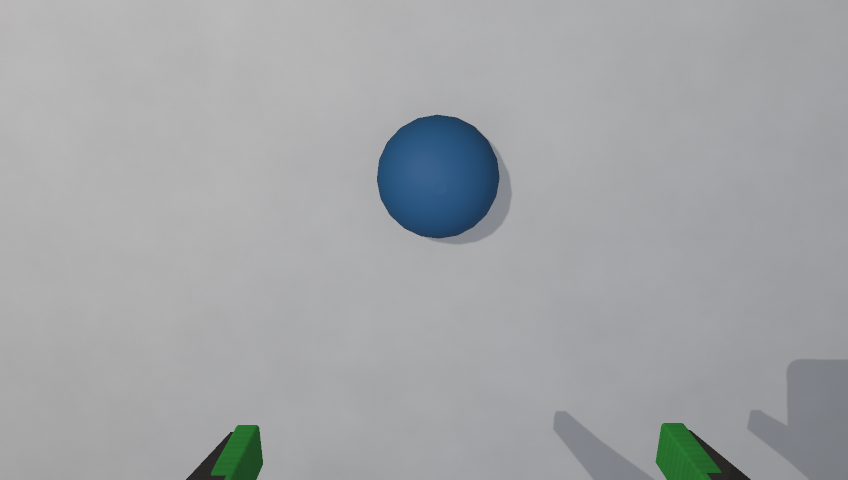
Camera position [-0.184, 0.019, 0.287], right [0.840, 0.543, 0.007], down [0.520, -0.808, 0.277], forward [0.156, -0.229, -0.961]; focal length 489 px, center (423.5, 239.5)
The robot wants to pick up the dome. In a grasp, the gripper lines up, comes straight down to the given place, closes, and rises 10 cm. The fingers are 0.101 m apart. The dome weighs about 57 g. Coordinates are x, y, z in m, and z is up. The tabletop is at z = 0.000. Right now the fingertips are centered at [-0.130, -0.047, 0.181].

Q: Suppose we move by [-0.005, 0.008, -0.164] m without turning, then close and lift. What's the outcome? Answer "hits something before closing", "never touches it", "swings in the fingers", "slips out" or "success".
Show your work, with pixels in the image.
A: Open fingertips: [350, 234] and [526, 234]
Their height above the table: 0.017 m
Way in: clear.
The fingers overlap it by 0.008 m from their tips.
They meet a corner or a slope.
That's too steep for friction to hold.
Answer: slips out
